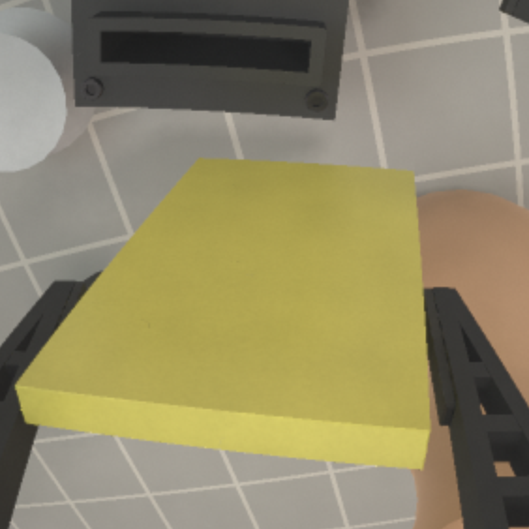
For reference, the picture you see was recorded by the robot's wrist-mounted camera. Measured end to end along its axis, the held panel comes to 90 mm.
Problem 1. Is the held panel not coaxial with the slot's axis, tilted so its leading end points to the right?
Yes
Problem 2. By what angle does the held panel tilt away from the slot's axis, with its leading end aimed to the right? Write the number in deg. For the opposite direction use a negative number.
8
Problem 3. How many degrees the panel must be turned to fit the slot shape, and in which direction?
4° clockwise
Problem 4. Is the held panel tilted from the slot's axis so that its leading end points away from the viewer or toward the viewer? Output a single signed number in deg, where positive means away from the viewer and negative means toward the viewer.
3
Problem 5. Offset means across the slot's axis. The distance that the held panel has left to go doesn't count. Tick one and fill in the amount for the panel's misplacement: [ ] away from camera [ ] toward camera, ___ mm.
Away from camera, 19.0 mm
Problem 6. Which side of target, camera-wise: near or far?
Far.
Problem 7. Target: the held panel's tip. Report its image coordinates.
(304, 174)
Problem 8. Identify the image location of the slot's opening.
(203, 49)
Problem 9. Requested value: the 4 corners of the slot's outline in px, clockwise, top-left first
(100, 30), (311, 40), (308, 73), (100, 62)
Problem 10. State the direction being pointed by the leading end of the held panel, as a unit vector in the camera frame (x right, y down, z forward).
[0.13, -0.53, 0.84]
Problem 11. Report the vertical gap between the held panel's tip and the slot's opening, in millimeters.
19.9 mm
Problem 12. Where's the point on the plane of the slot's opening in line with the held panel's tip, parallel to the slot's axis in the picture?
(304, 144)
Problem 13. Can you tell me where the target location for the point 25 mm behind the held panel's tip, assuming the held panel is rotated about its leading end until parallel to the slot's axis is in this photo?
(304, 224)
